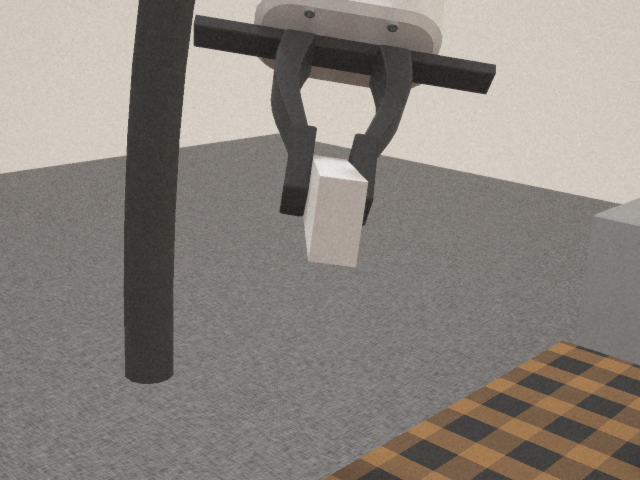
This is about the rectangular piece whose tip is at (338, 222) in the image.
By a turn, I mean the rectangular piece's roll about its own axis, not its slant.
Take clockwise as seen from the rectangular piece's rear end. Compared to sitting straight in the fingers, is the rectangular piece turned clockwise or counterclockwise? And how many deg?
Clockwise, 1°
